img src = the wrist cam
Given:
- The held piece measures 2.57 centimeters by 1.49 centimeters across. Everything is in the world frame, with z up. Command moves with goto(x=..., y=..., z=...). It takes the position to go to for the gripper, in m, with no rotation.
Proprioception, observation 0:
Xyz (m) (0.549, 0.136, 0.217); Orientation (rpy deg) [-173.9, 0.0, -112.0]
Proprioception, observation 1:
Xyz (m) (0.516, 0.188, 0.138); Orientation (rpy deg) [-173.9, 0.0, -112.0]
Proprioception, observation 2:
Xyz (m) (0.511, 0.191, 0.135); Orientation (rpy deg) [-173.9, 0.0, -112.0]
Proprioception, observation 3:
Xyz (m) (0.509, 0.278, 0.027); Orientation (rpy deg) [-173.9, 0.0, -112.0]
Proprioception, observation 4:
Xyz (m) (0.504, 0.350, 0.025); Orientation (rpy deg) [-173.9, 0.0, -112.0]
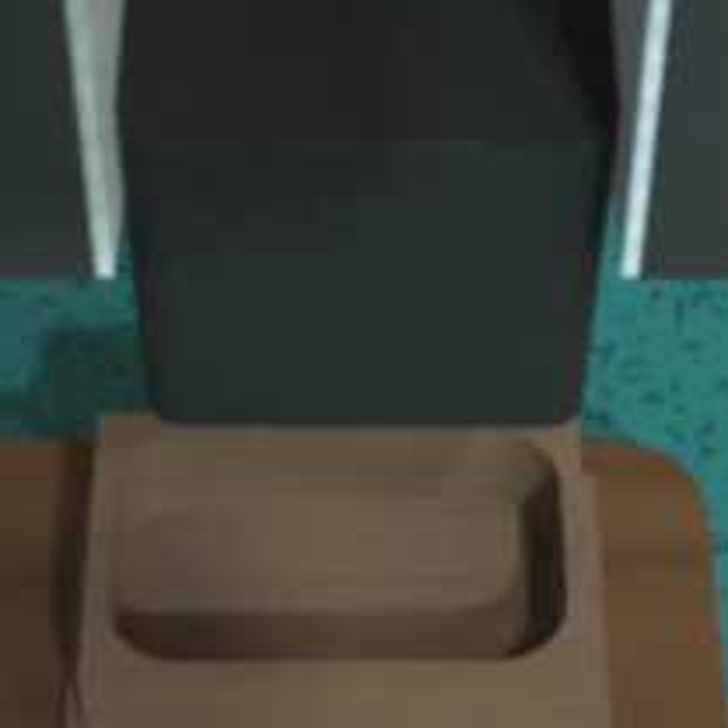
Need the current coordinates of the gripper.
(0.504, 0.350, 0.025)
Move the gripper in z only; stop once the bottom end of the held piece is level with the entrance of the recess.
goto(x=0.504, y=0.350, z=0.005)
